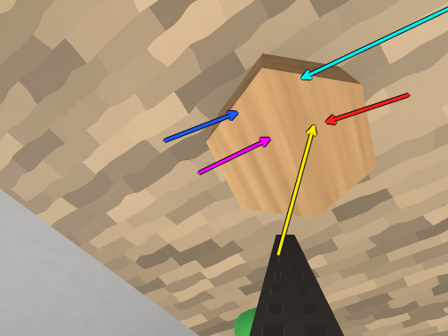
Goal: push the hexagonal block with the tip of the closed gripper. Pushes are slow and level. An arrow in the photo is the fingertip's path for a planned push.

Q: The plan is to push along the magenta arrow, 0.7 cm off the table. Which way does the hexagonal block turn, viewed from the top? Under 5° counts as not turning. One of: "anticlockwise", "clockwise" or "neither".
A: neither
